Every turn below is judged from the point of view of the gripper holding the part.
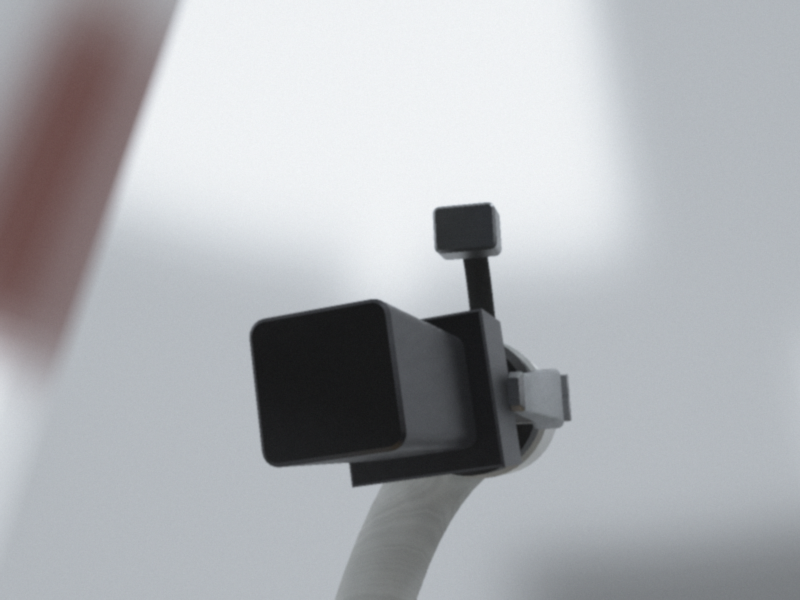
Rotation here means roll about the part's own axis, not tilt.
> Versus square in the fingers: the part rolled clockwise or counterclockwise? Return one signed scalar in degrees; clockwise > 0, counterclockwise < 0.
4.8
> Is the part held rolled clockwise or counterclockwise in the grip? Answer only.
clockwise
